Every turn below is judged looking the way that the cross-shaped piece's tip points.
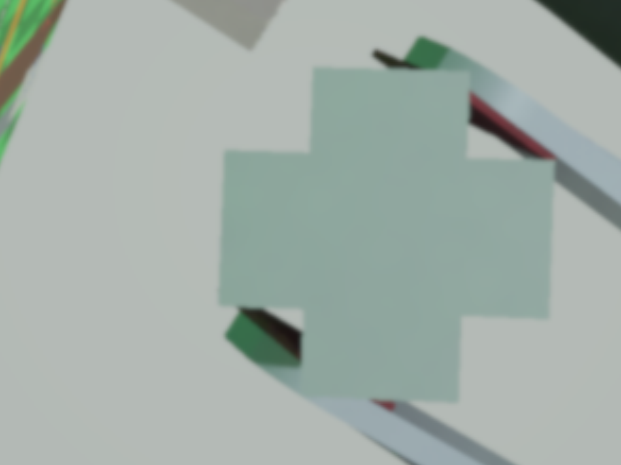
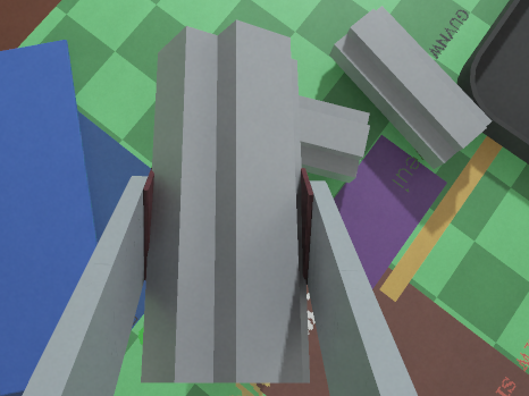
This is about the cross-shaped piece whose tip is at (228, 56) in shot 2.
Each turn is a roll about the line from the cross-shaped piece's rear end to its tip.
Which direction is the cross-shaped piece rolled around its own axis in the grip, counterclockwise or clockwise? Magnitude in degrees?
Clockwise, 31°
